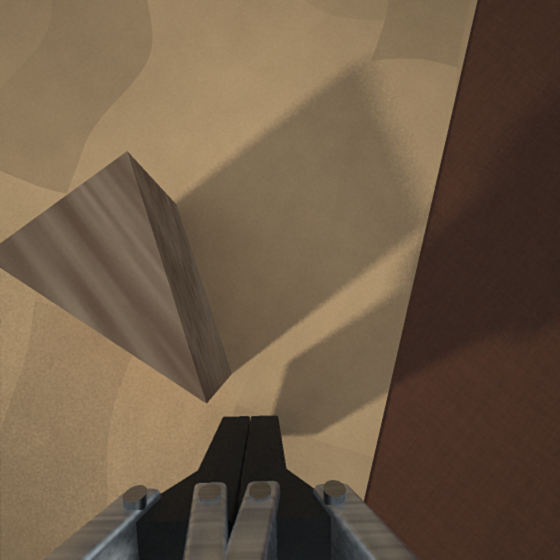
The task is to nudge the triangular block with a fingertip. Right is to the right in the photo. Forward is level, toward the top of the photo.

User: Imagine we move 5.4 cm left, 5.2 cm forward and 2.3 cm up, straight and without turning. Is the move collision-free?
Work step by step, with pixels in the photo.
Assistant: Path of the gripper's tip: (251, 445) to (36, 270)
Height above the table: 0.9 cm to 3.3 cm
After 1.6 cm, a finger hits the triangular block at (223, 383).
Answer: No

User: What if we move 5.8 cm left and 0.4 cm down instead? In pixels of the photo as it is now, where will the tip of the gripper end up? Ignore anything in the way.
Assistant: (74, 439)

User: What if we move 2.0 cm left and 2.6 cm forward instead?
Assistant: (188, 359)
